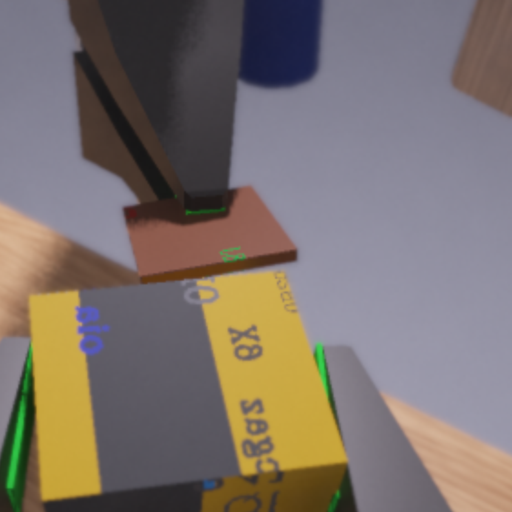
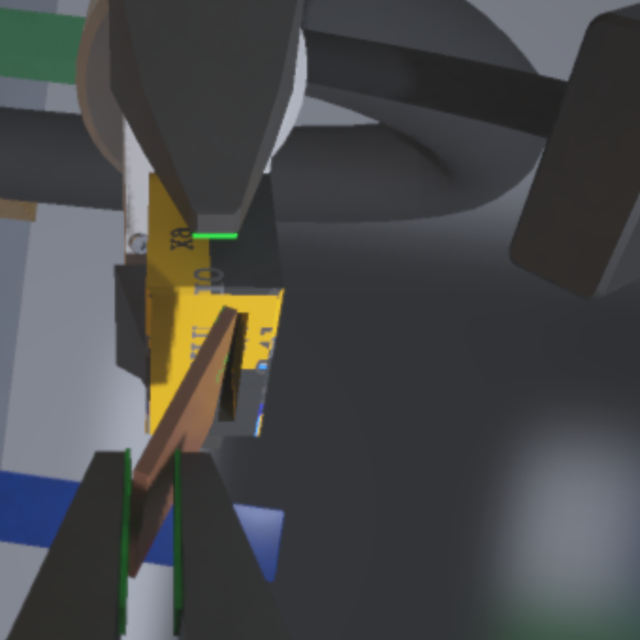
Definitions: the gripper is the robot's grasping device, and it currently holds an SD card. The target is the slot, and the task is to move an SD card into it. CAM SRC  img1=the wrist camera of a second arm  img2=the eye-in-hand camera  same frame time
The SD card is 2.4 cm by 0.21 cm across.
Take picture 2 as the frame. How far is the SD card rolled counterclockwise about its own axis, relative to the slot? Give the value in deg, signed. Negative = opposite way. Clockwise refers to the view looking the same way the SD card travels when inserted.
-5

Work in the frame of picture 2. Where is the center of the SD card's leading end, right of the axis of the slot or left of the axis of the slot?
left

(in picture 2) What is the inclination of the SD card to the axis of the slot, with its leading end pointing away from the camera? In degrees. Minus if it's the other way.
3

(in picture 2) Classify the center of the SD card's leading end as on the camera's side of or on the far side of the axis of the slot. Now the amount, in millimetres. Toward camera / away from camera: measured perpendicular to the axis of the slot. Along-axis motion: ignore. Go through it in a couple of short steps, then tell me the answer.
Picture 2: leading end at (218, 368), slot at (232, 370)
Picture 1: leading end at (220, 269), slot at (160, 310)
Let g be the gap along the axis, d the offset away from picture 2's camera, and s the offset to the right in picture 2
s ≈ -2.2 mm
In picture 2 it looks -0.6 mm out along the axis: 0.7 g + 0.71 d + 0.01 s = -0.6
In picture 1 it looks 10.0 mm across the axis (right is positive): -0.97 d + 0.24 s = 10.0
Solving: g = 10.2 mm, d = -10.9 mm
Answer: camera's side, 10.9 mm

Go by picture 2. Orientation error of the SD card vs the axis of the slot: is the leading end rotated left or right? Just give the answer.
right

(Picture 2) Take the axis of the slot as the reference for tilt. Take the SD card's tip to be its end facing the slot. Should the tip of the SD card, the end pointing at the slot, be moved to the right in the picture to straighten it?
No

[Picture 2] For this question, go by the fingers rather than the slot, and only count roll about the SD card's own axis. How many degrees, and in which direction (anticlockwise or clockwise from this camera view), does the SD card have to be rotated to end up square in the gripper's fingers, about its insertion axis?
5°, anticlockwise

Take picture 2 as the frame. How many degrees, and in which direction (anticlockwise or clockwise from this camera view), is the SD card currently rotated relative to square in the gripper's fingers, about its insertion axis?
5°, clockwise
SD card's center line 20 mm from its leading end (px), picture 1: (198, 223)
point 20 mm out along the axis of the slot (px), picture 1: (141, 214)
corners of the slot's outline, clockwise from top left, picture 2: (229, 312), (249, 312), (234, 421), (217, 421)
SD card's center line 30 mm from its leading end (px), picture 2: (139, 518)
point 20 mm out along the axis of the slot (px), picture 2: (237, 464)
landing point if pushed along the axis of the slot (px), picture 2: (215, 321)
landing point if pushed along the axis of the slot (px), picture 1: (233, 319)

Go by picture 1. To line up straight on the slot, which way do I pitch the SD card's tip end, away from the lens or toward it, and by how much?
Away from the lens, 21°
